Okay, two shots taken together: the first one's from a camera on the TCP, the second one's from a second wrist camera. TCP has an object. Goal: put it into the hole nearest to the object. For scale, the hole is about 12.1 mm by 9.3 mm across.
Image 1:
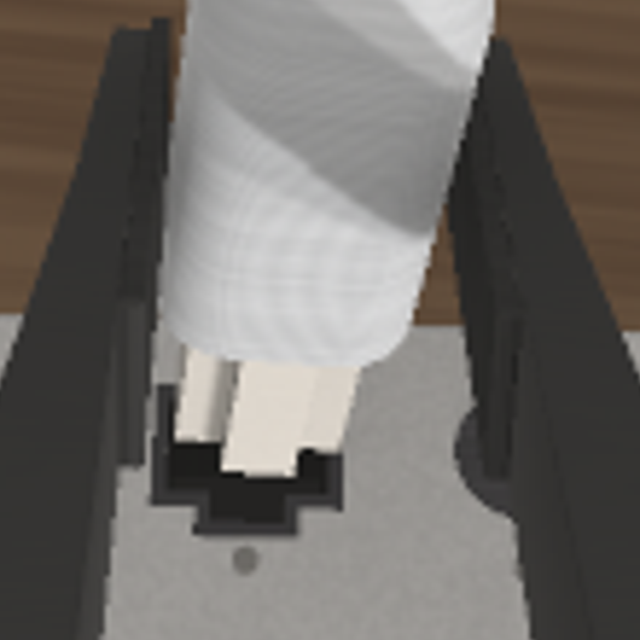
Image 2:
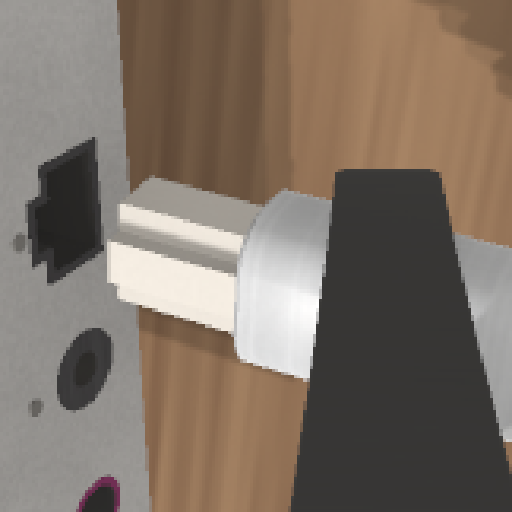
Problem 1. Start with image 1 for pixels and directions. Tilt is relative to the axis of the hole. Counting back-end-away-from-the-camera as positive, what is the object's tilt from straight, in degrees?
9 degrees

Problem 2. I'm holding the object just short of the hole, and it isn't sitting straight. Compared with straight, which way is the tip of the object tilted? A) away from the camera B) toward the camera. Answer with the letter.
B

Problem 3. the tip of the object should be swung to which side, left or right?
right

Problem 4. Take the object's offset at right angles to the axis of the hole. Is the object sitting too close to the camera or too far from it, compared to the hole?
Too close

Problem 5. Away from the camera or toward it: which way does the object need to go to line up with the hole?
away

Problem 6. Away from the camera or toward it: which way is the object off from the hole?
toward
